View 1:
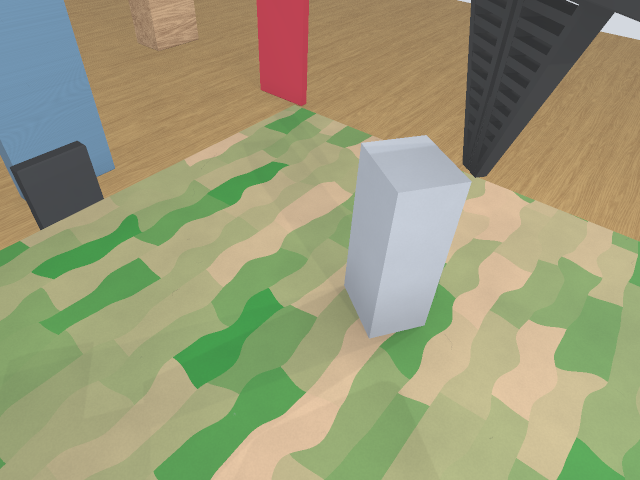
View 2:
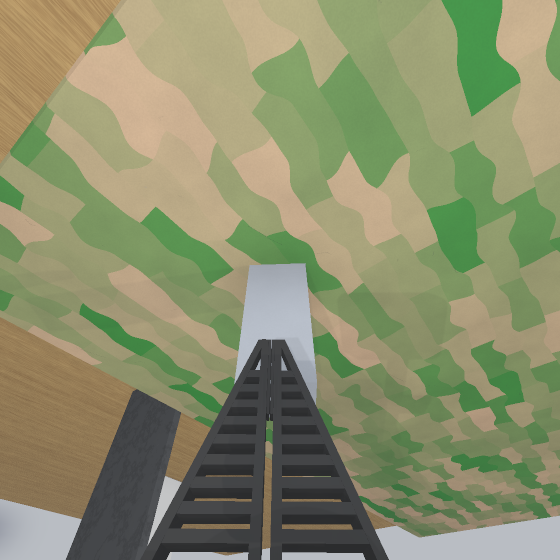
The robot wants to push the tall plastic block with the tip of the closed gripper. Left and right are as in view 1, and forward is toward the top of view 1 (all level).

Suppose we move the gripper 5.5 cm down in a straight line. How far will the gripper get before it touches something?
All the way
